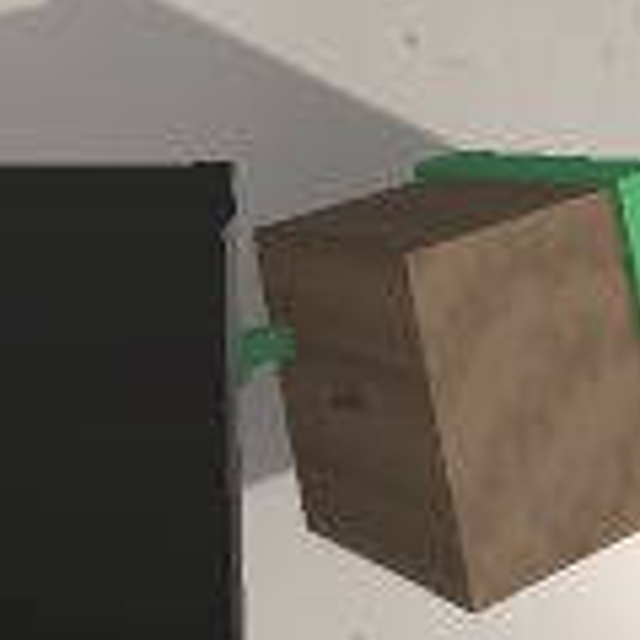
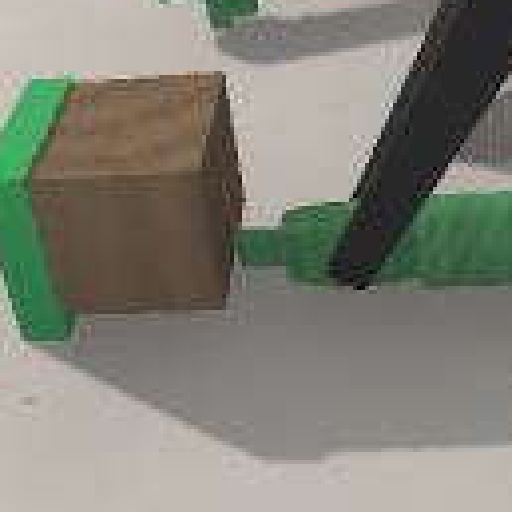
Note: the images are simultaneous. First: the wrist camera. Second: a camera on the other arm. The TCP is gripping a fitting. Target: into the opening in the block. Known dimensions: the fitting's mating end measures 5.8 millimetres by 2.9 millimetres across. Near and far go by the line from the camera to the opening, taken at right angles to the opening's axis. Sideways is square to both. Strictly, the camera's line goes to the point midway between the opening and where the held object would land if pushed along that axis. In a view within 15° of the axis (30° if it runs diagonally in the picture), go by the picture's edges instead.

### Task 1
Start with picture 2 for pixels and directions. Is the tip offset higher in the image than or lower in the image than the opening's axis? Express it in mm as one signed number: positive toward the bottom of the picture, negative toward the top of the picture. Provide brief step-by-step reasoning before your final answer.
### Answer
Tip at [239, 248], opening at [225, 197]
Gap along the axis ≈ 1.7 mm
Pushed straight in, it lands at [229, 249]
Its miss has a component of 51.8 px toward the bottom of the picture
Scale that way ≈ 6.29 px/mm
Offset = 51.8 / 6.29 = 8.2 mm
So: 8.2
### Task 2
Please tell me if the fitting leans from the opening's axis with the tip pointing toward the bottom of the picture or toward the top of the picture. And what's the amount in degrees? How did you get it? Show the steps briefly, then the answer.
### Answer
Tip at [239, 248]
30 mm back along its center line: [429, 241]
If it were straight, that would be at [429, 237]
The difference has a component of 3.8 px toward the bottom of the picture
At about 6.4 px/mm, that's 3.8 / 6.4 = 0.6 mm
Its tail end leans asin(0.6 / 30) = 1° that way, so its tip points toward the top of the picture
So: up, 1°
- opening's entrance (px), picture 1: [340, 393]
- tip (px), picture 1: [277, 339]
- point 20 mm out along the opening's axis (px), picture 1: [161, 460]
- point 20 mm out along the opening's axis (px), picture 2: [351, 190]
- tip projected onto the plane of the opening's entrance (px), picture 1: [291, 335]
